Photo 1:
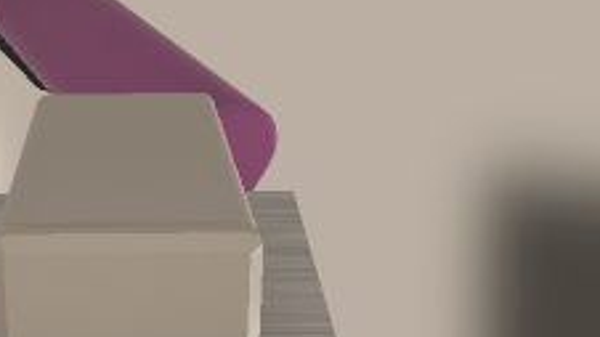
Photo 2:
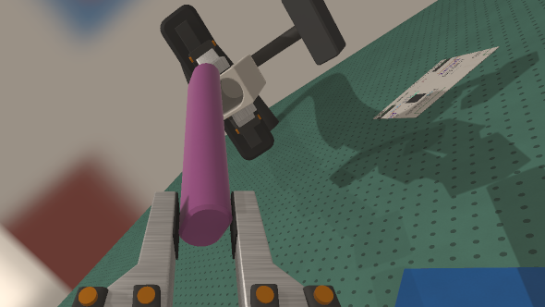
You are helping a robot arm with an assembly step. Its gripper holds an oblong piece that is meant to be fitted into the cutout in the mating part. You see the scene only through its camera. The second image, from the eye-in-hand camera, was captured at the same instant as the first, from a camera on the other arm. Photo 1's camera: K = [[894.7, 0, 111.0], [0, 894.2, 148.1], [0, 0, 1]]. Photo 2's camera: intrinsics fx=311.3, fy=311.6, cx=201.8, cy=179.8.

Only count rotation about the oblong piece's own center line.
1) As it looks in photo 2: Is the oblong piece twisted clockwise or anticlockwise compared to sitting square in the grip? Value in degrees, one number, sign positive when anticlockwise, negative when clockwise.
-20.4
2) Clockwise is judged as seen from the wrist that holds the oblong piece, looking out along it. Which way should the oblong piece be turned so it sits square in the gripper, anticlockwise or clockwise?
anticlockwise
